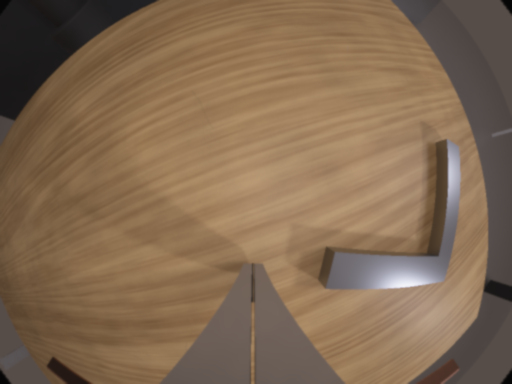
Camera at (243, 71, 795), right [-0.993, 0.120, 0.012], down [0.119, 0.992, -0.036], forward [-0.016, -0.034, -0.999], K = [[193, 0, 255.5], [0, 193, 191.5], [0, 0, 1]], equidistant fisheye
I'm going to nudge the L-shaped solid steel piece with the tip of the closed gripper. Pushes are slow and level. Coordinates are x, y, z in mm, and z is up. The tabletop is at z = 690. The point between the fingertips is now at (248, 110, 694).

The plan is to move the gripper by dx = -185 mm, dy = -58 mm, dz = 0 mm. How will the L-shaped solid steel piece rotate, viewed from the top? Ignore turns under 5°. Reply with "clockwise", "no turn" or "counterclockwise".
clockwise

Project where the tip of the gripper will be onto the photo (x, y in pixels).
(453, 151)

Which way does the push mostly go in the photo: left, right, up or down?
right

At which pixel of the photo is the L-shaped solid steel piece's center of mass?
(425, 235)

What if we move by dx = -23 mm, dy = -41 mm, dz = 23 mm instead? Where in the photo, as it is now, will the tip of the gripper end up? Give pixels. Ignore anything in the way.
(297, 189)

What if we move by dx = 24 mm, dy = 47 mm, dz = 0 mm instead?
(224, 338)
